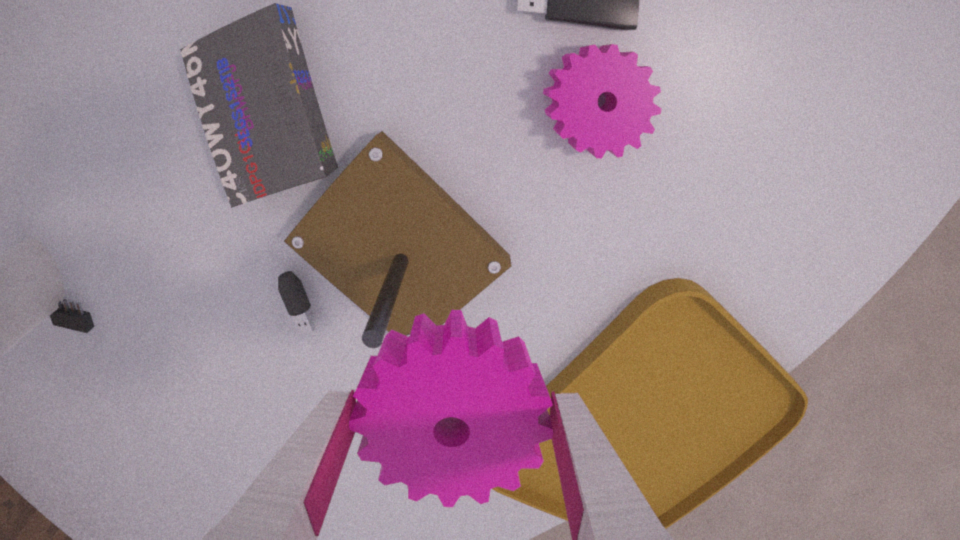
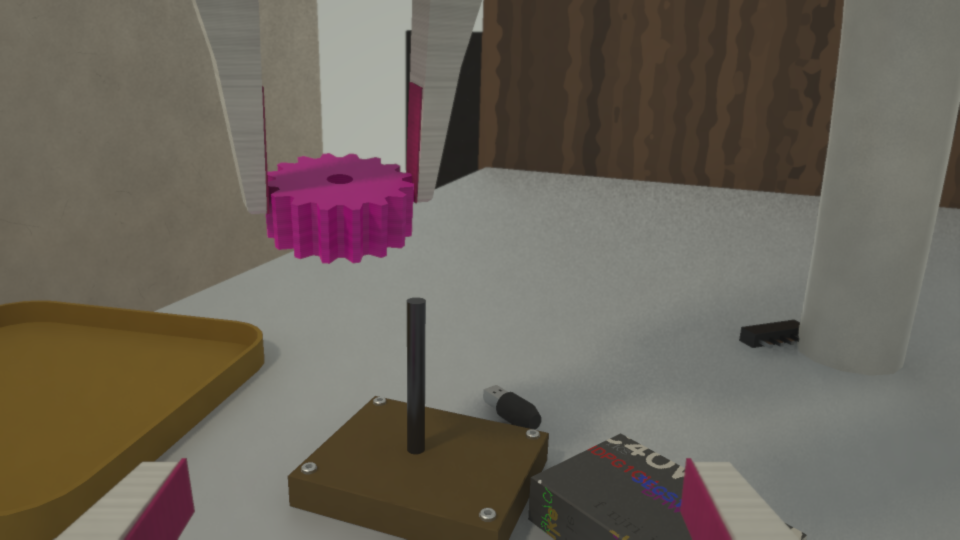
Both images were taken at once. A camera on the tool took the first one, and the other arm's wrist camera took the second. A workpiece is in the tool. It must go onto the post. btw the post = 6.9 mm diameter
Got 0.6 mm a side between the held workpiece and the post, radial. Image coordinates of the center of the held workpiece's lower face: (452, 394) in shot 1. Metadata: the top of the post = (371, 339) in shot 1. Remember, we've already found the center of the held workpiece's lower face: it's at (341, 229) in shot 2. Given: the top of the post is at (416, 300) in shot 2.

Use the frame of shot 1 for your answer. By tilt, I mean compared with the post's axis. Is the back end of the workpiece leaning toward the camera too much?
Yes
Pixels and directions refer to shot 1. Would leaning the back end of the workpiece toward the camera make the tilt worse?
Yes
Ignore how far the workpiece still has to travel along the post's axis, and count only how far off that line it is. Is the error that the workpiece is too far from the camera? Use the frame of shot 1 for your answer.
No
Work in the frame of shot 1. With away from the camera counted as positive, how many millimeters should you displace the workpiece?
10 mm
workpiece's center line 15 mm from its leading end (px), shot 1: (451, 426)
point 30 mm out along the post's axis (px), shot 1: (350, 401)
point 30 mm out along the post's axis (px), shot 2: (416, 219)
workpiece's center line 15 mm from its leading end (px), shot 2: (340, 186)
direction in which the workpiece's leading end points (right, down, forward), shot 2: [-0.08, 0.87, 0.49]
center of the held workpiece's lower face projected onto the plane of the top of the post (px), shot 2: (343, 314)
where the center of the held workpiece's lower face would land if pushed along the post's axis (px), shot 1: (457, 332)
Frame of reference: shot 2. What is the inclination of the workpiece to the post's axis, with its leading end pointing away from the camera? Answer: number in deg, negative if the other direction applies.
+12
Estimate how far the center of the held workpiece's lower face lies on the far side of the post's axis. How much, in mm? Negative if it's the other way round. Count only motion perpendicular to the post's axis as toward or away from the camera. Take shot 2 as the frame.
-11
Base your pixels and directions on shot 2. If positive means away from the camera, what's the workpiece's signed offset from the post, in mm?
-11 mm
